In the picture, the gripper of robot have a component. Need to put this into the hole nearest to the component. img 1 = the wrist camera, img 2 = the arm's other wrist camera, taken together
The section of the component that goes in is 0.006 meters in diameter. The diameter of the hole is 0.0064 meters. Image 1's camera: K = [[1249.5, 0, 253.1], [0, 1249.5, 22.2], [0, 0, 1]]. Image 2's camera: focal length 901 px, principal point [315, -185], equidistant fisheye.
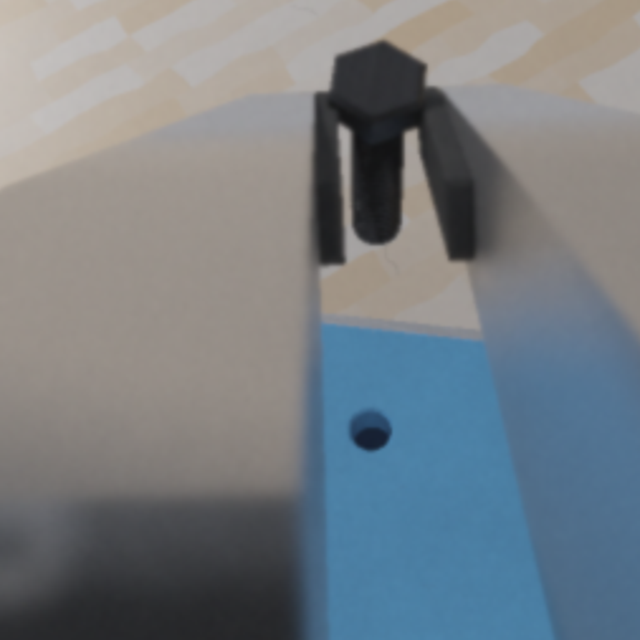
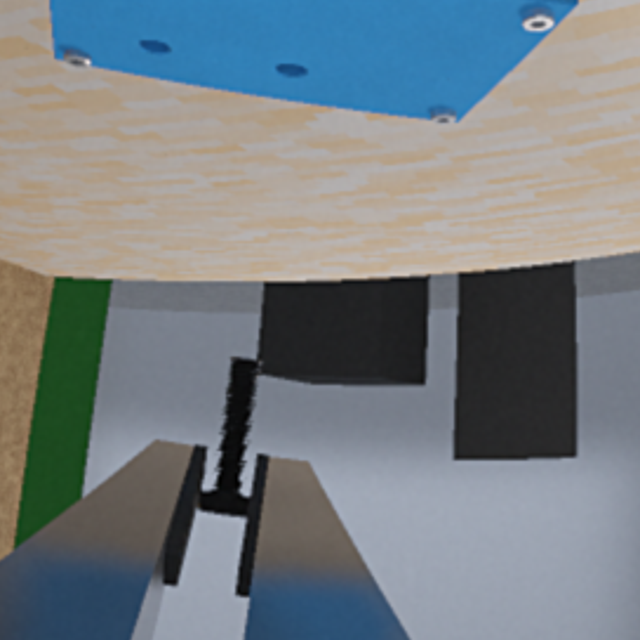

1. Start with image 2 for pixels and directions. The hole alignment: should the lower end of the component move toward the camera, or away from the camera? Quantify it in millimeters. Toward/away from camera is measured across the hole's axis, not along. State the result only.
1 mm away

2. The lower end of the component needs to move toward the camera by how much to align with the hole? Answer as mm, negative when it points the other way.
-1

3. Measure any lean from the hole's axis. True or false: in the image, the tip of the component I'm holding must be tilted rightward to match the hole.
False

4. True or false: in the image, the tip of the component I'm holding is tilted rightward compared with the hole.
True

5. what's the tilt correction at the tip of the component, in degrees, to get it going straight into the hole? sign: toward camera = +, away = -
+3°

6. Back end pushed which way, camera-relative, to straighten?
Away from the camera.
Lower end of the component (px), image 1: [376, 224]
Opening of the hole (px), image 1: [370, 429]
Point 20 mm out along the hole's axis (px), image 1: [364, 371]
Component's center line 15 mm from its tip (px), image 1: [377, 155]
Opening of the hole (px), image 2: [290, 70]
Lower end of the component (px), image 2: [246, 359]
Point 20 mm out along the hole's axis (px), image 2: [282, 163]
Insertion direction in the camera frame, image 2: [0.07, -0.77, 0.64]
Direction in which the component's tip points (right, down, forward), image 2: [0.11, -0.73, 0.67]
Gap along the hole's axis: 59 mm
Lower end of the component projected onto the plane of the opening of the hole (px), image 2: [275, 68]
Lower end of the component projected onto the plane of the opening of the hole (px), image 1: [391, 432]

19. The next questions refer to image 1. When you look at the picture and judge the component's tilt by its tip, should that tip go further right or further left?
The tip should go further right.
